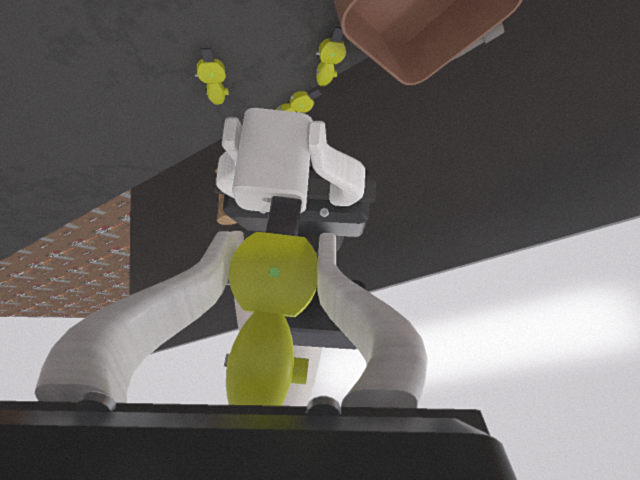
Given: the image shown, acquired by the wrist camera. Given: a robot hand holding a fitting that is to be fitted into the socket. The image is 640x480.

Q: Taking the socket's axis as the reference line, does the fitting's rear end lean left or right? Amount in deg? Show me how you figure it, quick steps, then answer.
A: Tip at (287, 198)
50 mm back along its center line: (264, 346)
If it were straight, that would be at (271, 347)
The difference has a component of 7.1 px left
At about 3.33 px/mm, that's 7.1 / 3.33 = 2.1 mm
Its rear end leans asin(2.1 / 50) = 2° that way, so its tip points right
Answer: 2° left
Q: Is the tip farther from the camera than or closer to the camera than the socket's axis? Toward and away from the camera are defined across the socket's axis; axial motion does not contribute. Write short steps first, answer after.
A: Tip at (287, 198), socket at (278, 201)
Gap along the axis ≈ 0.4 mm
Pushed straight in, it lands at (287, 197)
Its miss has a component of 4.2 px closer to the camera
Scale that way ≈ 1.19 px/mm
Offset = 4.2 / 1.19 = 3.5 mm
Answer: closer
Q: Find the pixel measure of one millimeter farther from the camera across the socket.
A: 1.2
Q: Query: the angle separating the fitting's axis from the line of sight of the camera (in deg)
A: 65
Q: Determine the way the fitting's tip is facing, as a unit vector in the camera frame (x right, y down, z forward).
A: [0.09, -0.94, 0.34]
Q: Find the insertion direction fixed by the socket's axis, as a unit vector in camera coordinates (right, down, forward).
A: [0.05, -0.94, 0.34]
